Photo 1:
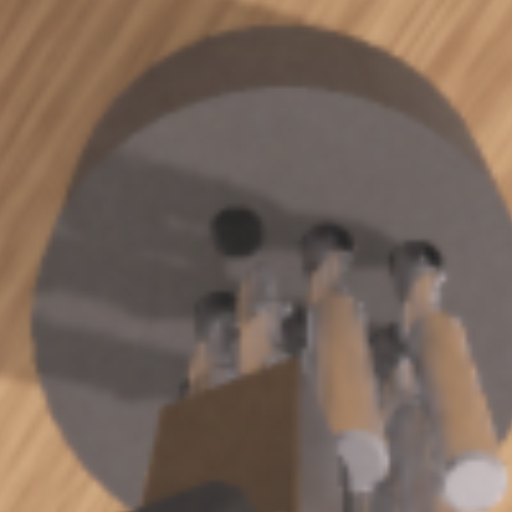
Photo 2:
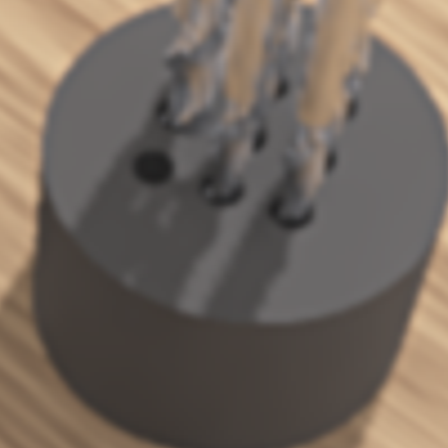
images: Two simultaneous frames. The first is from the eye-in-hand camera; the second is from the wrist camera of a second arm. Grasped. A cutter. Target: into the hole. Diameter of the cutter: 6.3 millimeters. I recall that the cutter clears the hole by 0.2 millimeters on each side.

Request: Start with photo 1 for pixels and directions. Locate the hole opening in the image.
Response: (237, 232)

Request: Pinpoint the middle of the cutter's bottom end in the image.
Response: (262, 288)

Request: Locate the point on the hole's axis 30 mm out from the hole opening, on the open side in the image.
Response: (234, 325)

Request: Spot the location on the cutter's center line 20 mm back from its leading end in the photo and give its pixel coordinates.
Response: (266, 353)

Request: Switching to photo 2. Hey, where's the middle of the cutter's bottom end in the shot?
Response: (192, 129)

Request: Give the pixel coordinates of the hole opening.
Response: (153, 167)

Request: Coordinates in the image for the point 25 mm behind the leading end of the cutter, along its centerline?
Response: (209, 10)

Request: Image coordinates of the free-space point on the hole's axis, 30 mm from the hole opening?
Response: (172, 31)

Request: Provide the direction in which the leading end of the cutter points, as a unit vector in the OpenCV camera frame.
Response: [0.00, 0.48, 0.88]

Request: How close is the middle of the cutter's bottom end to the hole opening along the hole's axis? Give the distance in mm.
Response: 6 mm

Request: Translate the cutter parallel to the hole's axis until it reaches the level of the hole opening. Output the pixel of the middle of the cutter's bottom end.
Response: (187, 156)

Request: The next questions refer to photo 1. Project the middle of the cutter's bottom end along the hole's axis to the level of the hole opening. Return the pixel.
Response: (262, 270)

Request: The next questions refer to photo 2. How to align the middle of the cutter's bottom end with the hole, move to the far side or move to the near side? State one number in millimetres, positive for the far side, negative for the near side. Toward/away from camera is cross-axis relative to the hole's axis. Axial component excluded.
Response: -3

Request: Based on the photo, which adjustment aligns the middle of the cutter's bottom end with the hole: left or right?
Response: Left

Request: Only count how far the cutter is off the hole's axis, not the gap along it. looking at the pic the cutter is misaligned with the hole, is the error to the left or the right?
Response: to the right

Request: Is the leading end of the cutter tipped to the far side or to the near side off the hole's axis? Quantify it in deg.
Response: Near side, 1 degree

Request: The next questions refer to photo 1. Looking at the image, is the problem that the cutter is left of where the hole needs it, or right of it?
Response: It's right of it.

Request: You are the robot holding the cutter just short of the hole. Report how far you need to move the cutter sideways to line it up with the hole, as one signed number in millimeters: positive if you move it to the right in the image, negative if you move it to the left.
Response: -3 mm
